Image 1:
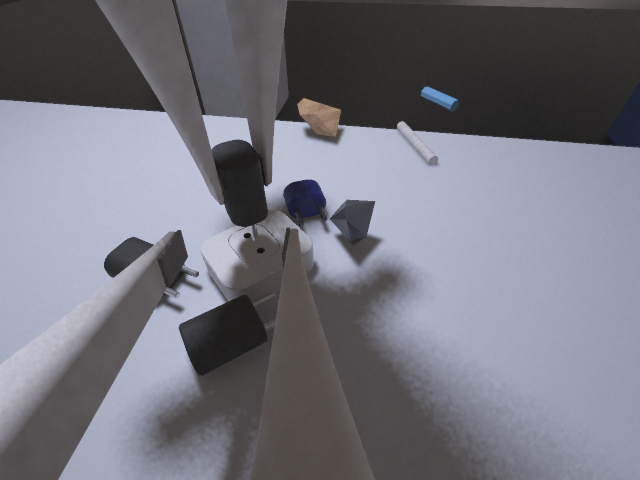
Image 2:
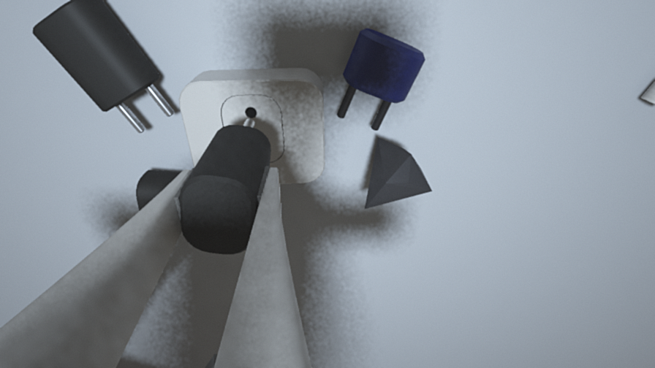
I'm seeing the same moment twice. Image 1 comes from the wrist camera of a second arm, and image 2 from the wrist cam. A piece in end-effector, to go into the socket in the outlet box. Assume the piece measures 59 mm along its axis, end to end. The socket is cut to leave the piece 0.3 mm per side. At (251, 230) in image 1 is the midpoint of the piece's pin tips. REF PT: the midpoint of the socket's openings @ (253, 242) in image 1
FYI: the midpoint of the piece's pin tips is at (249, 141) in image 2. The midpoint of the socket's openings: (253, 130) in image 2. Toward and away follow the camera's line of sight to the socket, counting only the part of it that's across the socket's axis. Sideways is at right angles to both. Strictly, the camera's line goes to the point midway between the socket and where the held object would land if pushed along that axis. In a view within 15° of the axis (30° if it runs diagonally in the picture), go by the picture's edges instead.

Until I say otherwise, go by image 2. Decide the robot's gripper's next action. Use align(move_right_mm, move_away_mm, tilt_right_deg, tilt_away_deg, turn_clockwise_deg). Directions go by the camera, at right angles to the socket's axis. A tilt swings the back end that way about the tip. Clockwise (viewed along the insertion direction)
align(0.0, 0.0, 0, 0, -10)
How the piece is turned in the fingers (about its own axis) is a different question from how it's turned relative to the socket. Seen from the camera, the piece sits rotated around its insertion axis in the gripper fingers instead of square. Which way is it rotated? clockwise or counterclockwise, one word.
clockwise
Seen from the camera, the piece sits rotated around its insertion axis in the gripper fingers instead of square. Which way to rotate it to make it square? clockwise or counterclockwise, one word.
counterclockwise
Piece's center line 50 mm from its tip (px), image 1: (237, 167)
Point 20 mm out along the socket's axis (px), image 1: (249, 222)
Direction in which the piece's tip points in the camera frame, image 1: [0.01, 0.70, 0.71]
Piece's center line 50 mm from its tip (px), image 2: (223, 203)
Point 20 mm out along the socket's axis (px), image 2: (246, 148)
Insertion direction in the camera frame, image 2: [-0.01, -0.51, 0.86]
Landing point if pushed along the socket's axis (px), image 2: (253, 131)
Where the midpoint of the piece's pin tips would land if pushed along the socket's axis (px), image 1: (253, 242)
